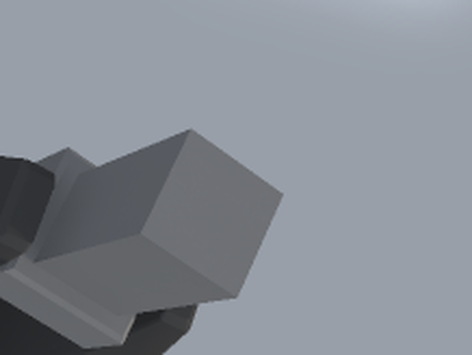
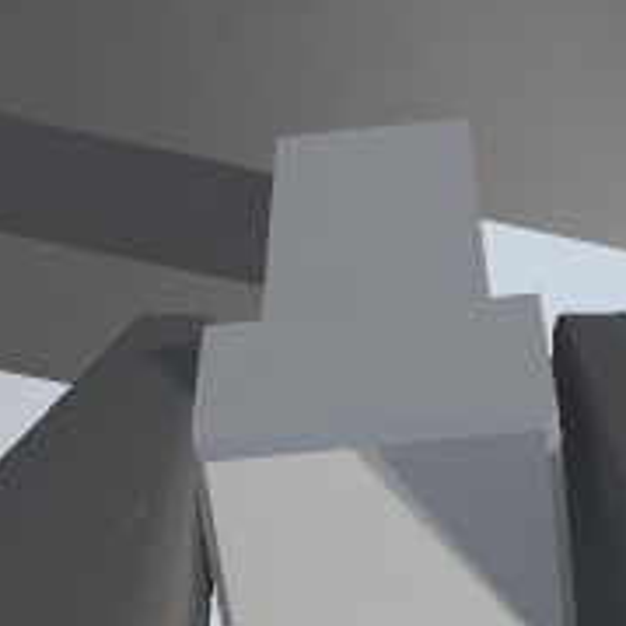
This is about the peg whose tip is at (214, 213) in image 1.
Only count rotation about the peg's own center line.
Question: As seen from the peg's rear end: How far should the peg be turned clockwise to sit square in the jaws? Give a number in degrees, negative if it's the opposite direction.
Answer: 6

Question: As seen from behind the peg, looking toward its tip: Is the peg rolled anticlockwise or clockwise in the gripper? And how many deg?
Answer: anticlockwise, 6 deg

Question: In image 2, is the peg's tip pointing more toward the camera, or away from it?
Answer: away
